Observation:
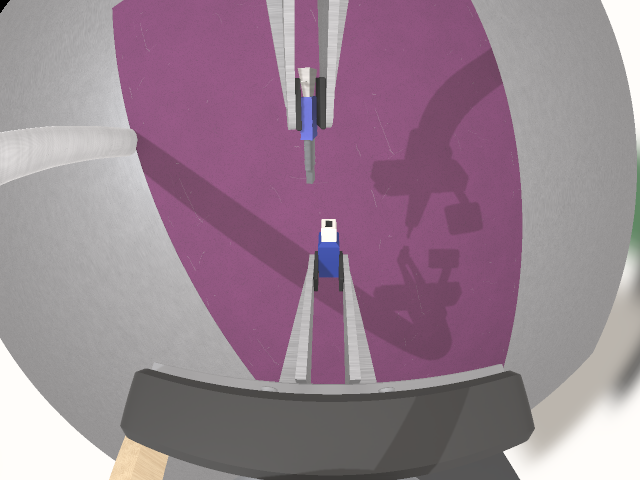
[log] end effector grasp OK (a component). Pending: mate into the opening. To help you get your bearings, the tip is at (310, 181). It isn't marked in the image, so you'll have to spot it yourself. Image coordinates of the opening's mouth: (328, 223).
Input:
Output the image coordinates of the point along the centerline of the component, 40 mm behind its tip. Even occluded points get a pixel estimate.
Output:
(308, 73)
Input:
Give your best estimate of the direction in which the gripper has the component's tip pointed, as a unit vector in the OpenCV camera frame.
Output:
[0.00, 0.80, 0.60]
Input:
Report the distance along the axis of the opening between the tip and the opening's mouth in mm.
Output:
24 mm
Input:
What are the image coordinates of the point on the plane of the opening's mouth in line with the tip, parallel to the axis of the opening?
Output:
(312, 232)
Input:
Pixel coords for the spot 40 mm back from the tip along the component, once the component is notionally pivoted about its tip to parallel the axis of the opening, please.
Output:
(307, 73)
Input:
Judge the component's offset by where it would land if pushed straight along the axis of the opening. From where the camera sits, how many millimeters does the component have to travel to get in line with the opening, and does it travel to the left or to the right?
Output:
7 mm, to the right
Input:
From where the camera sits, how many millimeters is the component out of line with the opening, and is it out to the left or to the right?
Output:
7 mm, to the left
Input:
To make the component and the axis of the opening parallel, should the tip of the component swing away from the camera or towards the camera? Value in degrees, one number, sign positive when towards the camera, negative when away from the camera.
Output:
-1.6
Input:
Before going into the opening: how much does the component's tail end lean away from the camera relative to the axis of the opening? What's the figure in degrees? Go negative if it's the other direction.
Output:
+1.6
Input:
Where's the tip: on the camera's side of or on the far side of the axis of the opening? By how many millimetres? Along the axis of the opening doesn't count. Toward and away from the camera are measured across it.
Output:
camera's side, 6 mm
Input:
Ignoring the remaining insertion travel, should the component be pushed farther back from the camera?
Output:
Yes.
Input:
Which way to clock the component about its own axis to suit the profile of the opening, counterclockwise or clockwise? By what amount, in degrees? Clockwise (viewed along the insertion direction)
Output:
Hard to tell from this view: probably between 25.0 deg clockwise and 17.0 deg counterclockwise. A closer look or another angle would help.
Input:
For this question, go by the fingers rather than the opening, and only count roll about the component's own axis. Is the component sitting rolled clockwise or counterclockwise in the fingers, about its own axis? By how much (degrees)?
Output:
Unclear from this view: probably between 55.0 deg clockwise and 13.0 deg clockwise. A closer look or another angle would help.
